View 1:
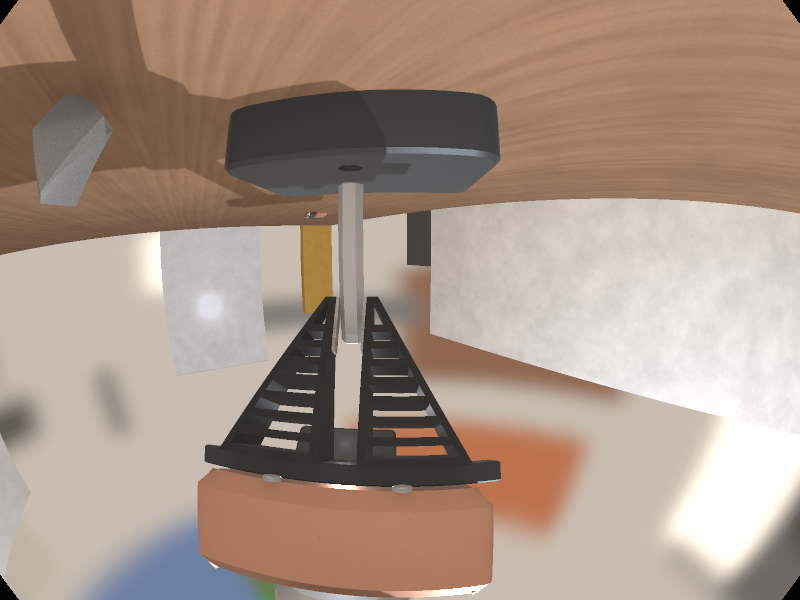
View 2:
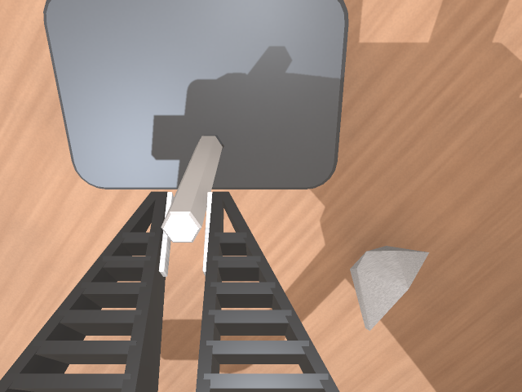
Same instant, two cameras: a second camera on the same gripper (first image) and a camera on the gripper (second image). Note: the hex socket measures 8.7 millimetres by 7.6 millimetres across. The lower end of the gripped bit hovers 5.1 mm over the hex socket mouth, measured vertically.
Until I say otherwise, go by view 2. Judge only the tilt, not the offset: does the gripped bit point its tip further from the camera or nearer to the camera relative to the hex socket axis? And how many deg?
1° further
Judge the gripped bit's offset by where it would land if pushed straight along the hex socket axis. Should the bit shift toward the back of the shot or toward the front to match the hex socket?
Toward the back
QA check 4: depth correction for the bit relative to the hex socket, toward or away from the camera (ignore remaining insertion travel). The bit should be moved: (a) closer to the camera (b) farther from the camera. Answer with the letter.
b
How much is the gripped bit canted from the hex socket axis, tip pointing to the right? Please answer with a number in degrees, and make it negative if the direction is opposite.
0
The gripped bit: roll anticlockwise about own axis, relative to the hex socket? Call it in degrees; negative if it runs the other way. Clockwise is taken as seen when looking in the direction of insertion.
0
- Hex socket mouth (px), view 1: (350, 168)
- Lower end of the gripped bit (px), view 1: (350, 183)
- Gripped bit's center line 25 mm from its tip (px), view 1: (350, 257)
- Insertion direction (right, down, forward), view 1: [0.00, -0.99, -0.17]
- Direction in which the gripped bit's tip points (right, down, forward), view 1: [0.00, -0.98, -0.19]
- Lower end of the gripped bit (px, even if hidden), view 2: (209, 146)
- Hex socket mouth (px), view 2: (211, 146)
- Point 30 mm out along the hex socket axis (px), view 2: (199, 182)
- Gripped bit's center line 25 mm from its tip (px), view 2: (199, 175)
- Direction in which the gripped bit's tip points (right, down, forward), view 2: [0.00, -0.42, 0.91]
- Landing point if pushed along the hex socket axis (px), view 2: (211, 141)
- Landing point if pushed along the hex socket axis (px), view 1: (350, 169)
